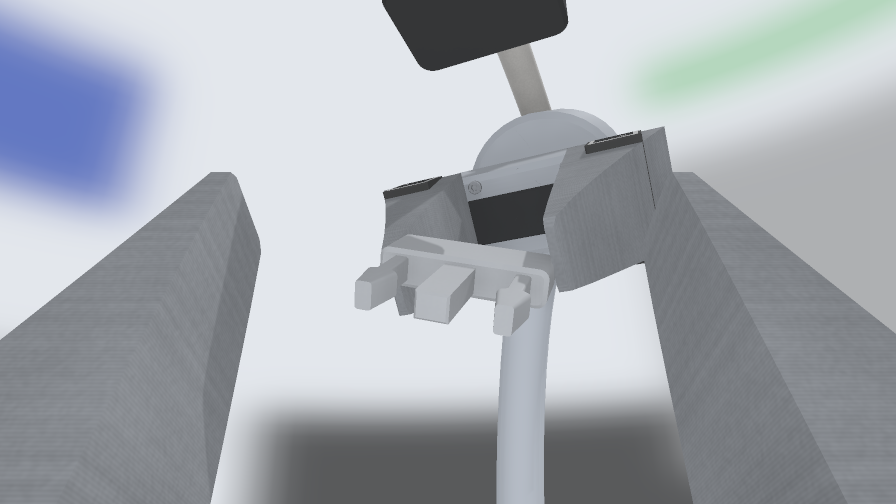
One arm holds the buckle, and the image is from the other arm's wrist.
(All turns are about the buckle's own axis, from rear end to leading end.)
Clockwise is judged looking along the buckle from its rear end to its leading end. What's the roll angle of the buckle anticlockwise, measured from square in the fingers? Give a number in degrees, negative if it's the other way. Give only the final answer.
19

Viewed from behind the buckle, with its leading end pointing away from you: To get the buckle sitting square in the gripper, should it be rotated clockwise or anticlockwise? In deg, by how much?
19° clockwise
